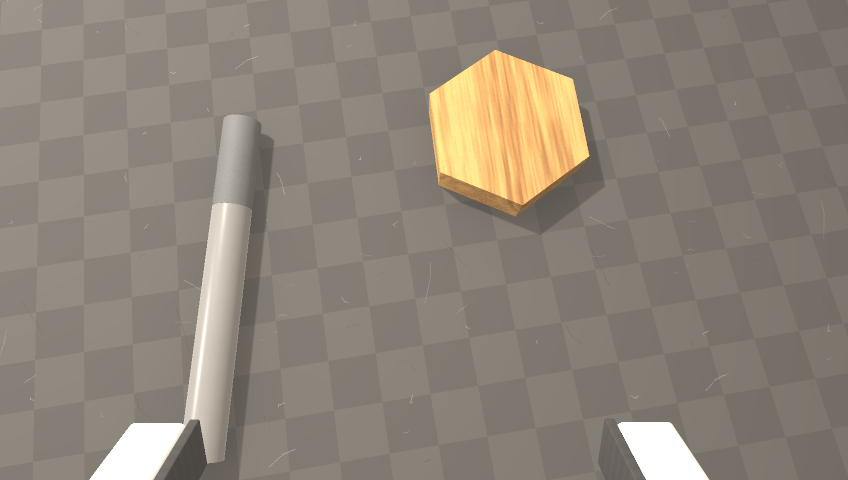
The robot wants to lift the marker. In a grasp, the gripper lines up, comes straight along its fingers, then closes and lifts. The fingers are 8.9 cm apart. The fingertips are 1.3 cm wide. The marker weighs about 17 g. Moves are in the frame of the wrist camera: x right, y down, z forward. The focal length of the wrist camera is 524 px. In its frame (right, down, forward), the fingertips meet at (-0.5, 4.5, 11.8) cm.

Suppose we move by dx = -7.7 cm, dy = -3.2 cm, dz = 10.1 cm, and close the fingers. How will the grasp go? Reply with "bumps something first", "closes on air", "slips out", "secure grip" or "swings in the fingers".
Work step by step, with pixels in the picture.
Open fingertips: (119, 271) and (334, 271)
Their height above the table: 0.7 cm
Way in: clear.
The fingers overlap it by 1.6 cm from their tips.
Width at the pads: 1.5 cm
Once gripped, the pads press on it head-on.
Weight: about 17 g
Center of mass: (223, 277)
The pads can hold that.
Answer: secure grip

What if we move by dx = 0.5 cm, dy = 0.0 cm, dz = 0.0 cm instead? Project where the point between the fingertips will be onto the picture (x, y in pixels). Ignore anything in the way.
(423, 440)

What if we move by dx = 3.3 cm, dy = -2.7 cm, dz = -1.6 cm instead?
(570, 332)
